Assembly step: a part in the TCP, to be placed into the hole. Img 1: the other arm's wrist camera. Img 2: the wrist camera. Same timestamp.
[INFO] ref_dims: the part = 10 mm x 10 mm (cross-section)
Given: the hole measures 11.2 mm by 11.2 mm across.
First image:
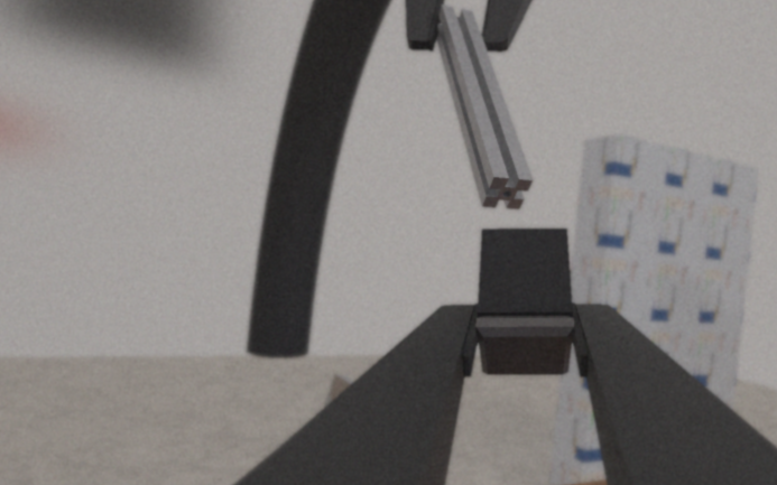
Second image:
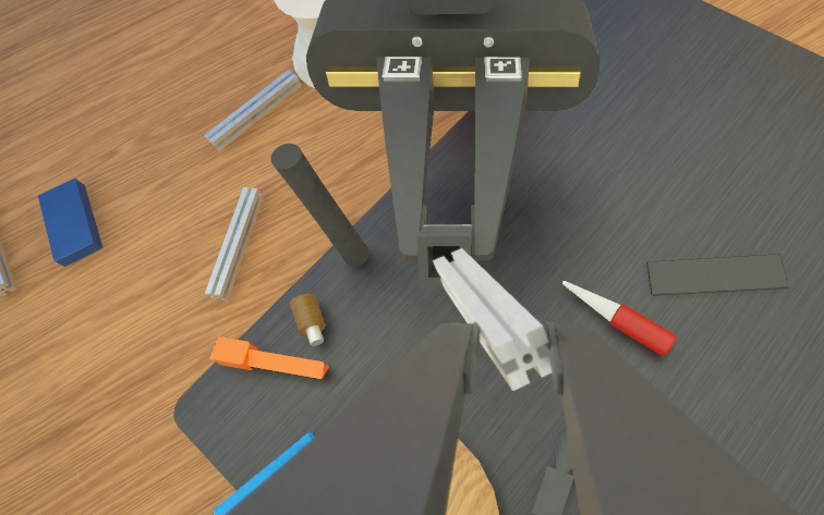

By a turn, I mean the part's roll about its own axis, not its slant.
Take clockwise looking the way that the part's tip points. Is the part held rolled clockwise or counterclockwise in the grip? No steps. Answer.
Counterclockwise
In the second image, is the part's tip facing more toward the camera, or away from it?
Away
